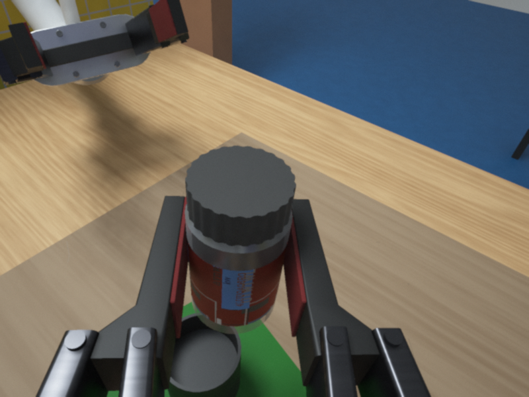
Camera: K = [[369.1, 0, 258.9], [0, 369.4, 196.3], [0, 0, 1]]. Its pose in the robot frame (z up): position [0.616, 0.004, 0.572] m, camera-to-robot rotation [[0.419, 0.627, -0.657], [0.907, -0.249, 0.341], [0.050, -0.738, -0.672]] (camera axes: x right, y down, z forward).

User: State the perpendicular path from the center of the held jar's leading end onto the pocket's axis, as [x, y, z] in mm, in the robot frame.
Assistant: [-7.5, -14.9, 0.0]
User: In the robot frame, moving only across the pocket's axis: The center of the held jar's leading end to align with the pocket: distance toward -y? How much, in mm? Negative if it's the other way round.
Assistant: 14.9
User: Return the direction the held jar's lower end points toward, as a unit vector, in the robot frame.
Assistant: [-0.02, -0.02, -1.00]
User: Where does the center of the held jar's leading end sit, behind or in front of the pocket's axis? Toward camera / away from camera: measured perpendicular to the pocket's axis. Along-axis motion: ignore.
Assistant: in front
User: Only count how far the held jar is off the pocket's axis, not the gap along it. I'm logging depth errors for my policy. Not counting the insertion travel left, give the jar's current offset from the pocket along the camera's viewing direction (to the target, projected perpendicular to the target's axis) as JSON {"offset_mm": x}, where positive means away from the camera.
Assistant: {"offset_mm": -2.9}
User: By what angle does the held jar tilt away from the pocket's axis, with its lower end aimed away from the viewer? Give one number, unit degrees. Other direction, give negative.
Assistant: 1
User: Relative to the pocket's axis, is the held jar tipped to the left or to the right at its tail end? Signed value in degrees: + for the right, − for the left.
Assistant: 2
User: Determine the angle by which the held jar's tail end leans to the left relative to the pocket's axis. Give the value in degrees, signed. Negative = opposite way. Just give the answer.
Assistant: -2
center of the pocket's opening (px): x=200, y=348
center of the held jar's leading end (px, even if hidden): x=233, y=296
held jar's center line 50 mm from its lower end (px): x=239, y=213
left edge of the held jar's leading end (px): x=196, y=299
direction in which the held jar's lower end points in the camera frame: [-0.08, 0.73, 0.68]
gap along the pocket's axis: 49.3 mm
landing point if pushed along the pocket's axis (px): x=233, y=350
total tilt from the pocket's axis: 2°
